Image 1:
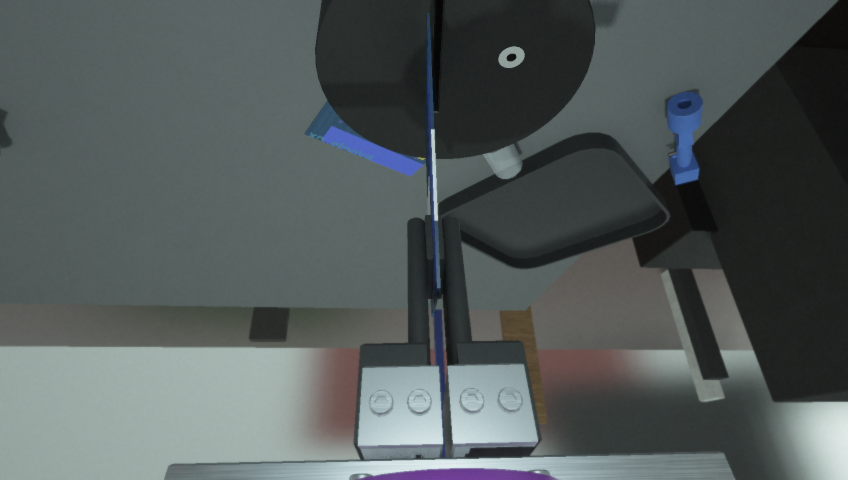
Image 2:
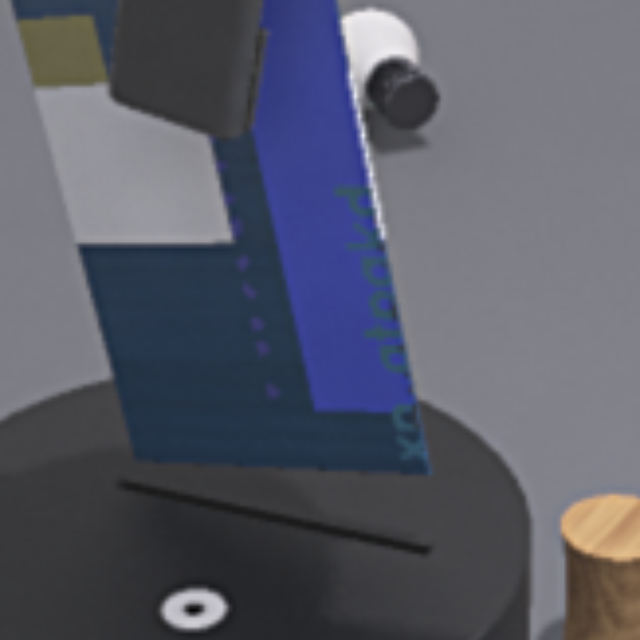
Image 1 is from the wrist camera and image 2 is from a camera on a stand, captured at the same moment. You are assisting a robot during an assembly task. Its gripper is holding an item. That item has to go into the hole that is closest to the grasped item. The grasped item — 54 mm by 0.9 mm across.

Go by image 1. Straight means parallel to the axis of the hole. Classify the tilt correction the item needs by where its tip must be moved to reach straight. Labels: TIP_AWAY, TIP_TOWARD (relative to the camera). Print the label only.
TIP_AWAY
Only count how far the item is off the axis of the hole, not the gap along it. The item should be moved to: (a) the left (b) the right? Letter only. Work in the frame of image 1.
b
